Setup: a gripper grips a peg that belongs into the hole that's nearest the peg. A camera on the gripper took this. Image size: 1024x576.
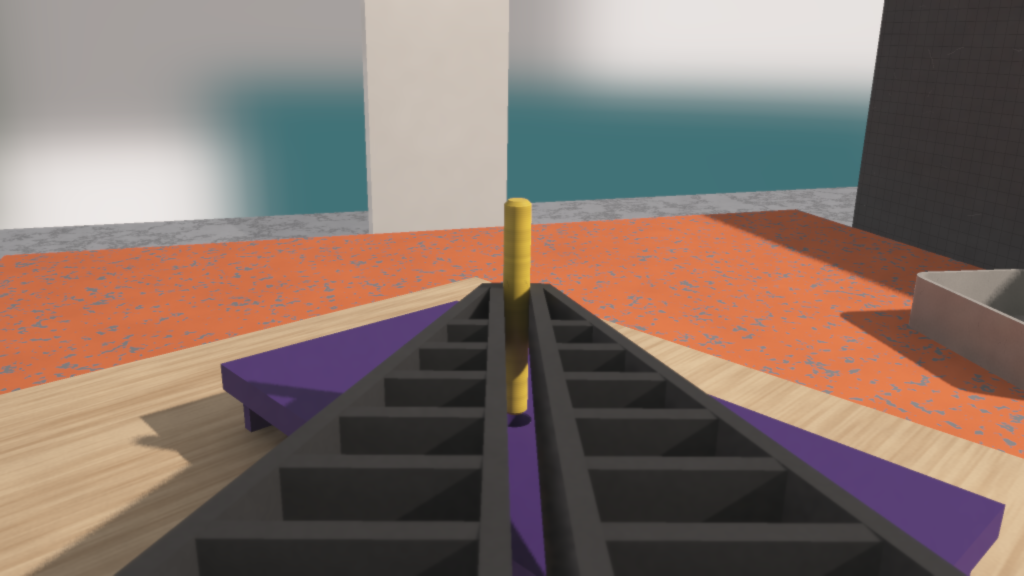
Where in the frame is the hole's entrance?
[514, 419]
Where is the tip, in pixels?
[514, 411]
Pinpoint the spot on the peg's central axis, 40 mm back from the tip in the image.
[517, 206]
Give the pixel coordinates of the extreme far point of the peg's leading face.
[514, 407]
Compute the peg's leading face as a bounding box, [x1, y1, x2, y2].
[505, 407, 522, 415]
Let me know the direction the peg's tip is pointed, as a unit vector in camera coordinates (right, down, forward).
[-0.01, 0.96, 0.29]
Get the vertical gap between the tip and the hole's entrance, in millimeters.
2.0 mm
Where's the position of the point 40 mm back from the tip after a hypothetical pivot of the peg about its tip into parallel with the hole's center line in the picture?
[517, 206]
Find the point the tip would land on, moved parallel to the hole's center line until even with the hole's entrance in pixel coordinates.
[514, 420]
